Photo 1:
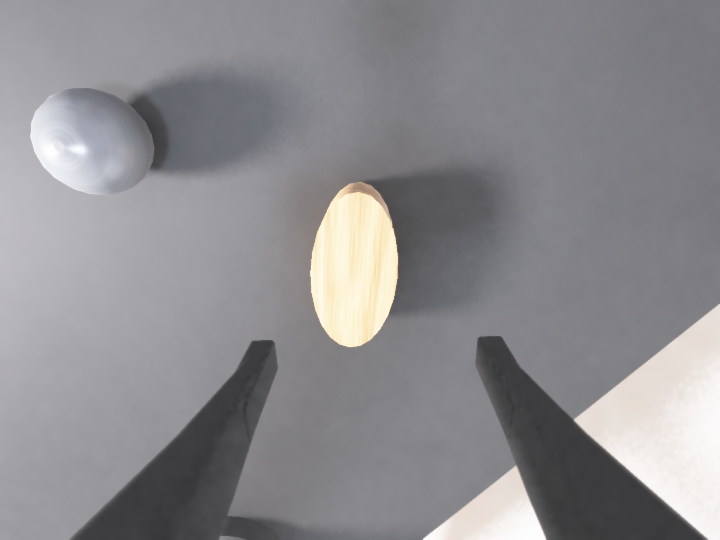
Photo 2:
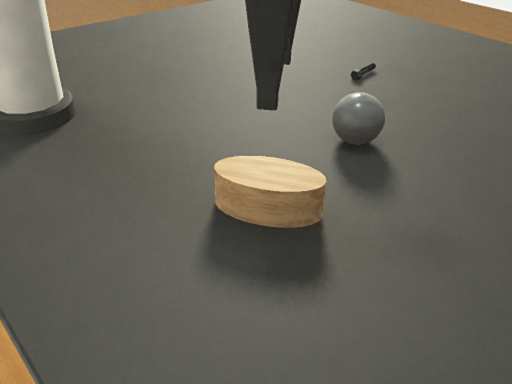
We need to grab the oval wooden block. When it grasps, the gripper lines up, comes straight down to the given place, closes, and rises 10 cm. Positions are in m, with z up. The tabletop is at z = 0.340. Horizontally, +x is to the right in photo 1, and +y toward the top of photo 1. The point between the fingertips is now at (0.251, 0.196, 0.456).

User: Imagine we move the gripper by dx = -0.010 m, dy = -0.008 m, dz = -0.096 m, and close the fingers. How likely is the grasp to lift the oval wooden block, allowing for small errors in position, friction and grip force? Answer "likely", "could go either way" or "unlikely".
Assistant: likely
